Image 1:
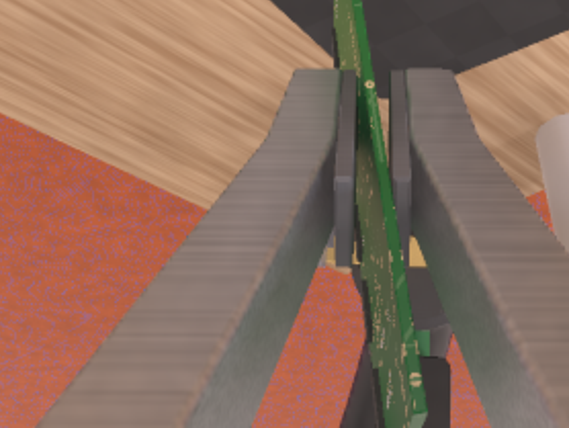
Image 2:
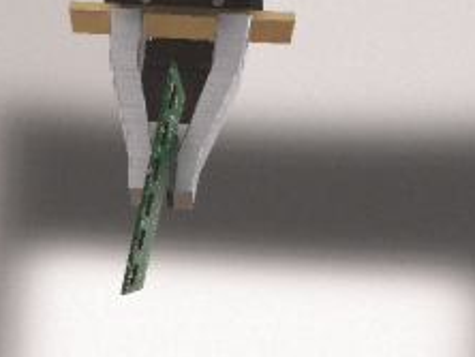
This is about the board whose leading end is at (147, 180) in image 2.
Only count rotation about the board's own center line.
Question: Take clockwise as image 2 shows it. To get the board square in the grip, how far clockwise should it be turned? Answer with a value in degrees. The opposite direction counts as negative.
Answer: -8
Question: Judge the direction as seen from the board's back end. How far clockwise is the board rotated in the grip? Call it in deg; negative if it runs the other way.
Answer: -8
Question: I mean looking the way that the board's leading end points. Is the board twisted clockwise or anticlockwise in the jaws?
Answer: anticlockwise
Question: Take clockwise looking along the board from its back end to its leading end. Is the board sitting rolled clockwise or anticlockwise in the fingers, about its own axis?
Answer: anticlockwise
